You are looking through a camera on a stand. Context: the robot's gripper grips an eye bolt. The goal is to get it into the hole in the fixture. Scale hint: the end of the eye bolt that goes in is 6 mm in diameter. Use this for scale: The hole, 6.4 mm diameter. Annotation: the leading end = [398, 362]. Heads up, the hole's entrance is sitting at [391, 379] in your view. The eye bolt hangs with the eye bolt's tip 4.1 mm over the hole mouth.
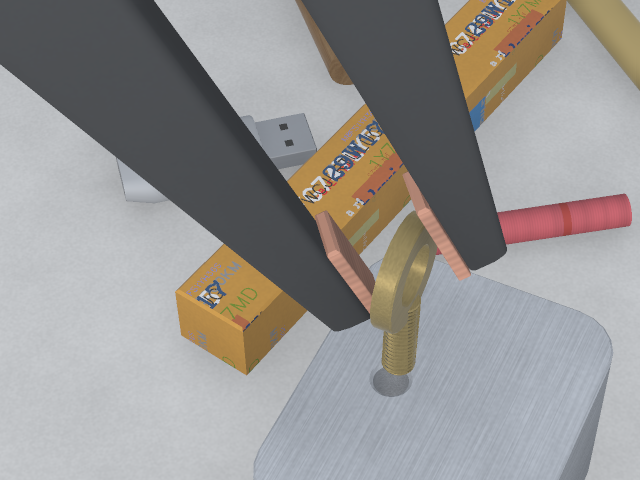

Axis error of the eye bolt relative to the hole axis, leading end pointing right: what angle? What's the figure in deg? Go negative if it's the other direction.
-2
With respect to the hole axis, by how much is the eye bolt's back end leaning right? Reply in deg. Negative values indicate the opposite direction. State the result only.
2
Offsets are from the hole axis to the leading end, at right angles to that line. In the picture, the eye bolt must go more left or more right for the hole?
More left
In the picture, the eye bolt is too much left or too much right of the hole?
Too much right
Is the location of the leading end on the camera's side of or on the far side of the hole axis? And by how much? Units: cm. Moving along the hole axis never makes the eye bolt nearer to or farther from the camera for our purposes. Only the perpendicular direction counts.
0.1 cm to the far side
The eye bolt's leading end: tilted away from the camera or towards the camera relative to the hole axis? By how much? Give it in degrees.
2° towards
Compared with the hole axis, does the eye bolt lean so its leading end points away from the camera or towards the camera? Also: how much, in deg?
2° towards
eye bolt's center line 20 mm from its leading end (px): [404, 288]
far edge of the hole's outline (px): [391, 364]
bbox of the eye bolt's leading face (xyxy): [381, 350, 414, 376]
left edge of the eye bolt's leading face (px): [381, 362]
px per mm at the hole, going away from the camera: 4.6
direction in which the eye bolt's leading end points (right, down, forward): [-0.01, 0.67, 0.74]
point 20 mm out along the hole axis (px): [393, 310]
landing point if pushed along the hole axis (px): [397, 376]
